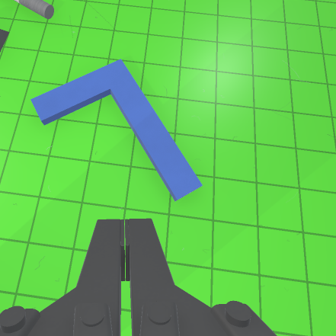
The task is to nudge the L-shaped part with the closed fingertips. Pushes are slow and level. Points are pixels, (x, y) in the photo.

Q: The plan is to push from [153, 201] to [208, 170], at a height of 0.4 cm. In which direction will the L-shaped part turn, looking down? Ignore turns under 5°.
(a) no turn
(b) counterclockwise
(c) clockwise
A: b

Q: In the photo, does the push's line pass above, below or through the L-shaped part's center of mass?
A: Below it
